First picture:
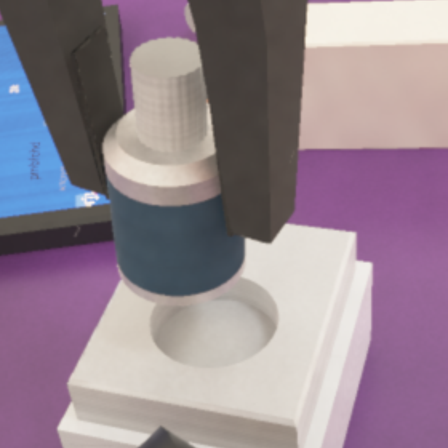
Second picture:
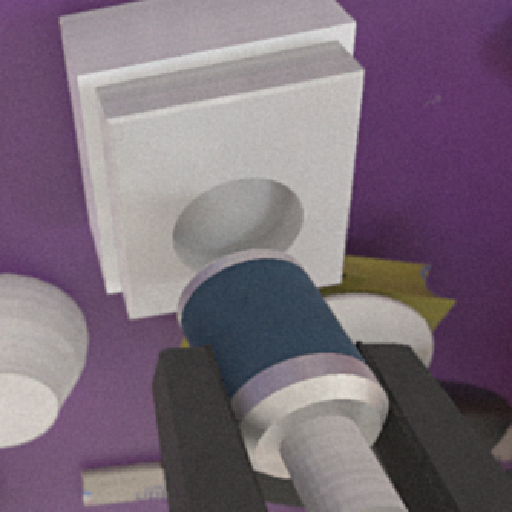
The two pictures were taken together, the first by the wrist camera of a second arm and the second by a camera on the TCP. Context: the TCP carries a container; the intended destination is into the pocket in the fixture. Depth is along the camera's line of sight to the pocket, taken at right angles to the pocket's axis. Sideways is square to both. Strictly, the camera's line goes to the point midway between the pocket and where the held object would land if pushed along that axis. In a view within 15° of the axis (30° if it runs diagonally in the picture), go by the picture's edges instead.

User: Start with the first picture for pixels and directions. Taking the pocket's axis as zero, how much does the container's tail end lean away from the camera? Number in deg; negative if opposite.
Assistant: -1
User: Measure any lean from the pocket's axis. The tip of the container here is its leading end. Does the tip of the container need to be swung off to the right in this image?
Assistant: Yes.
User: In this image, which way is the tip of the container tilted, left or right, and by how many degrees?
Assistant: Left, 3 degrees
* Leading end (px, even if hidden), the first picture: (182, 269)
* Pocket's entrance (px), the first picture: (213, 318)
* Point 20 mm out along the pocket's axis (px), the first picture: (202, 228)
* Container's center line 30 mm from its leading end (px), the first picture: (171, 113)
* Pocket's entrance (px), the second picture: (237, 229)
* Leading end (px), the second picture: (237, 289)
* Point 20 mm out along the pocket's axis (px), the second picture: (281, 321)
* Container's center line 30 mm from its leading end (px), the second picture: (328, 460)
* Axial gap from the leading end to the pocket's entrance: 11.7 mm
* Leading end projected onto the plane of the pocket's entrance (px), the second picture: (214, 238)
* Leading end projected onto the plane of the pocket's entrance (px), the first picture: (190, 320)
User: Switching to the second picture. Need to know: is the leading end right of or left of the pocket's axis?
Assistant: Left
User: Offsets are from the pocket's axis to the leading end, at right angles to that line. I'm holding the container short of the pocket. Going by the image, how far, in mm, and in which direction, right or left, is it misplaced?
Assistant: 4.0 mm, left
